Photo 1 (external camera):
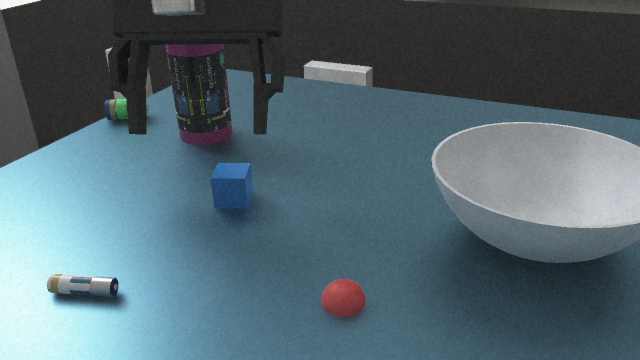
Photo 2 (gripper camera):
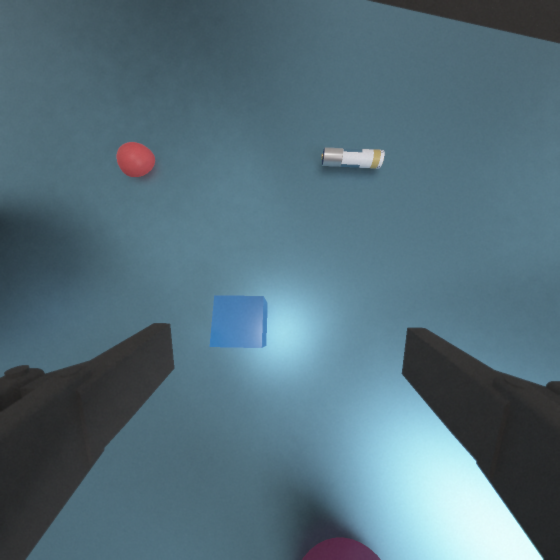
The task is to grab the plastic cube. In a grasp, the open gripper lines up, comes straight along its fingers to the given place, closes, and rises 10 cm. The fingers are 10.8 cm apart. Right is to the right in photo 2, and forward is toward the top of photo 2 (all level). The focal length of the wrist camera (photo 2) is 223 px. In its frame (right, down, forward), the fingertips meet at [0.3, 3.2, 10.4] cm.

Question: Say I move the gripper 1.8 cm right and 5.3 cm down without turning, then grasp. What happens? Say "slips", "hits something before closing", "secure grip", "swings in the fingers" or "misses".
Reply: hits something before closing
